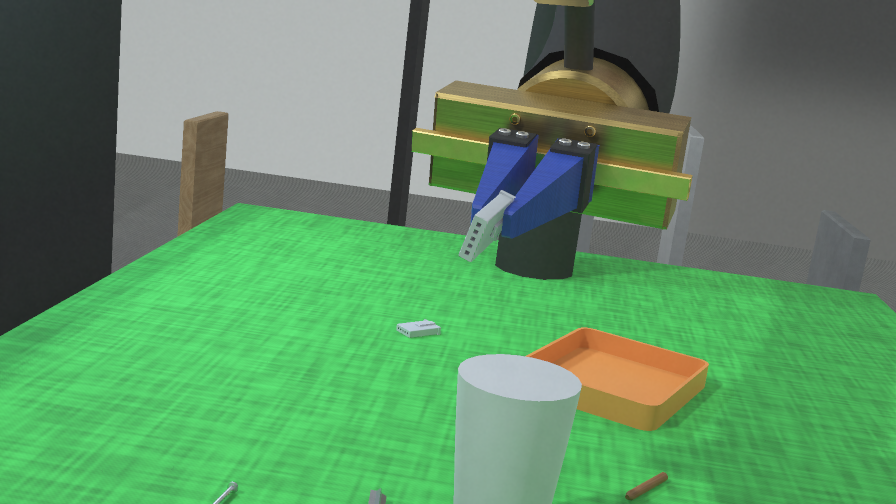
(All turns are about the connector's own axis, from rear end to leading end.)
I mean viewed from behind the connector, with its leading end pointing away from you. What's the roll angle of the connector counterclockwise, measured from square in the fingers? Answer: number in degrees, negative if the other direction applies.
+16
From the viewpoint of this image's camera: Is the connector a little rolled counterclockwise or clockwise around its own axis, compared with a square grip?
Clockwise
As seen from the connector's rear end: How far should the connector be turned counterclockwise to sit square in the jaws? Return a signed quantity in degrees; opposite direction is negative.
-16
